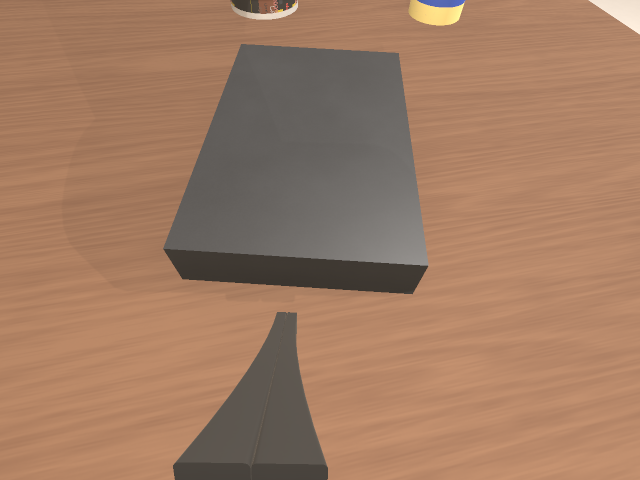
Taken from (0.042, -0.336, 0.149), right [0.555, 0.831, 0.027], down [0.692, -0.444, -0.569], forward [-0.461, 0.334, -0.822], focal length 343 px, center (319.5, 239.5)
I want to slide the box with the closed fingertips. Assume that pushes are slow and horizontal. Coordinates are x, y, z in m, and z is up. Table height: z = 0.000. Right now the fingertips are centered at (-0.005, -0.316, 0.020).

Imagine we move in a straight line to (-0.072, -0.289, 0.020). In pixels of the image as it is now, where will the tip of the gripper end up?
(266, 187)

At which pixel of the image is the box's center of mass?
(310, 145)

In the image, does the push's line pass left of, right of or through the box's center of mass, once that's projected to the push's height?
Left of it

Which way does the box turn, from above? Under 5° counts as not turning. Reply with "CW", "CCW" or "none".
CW
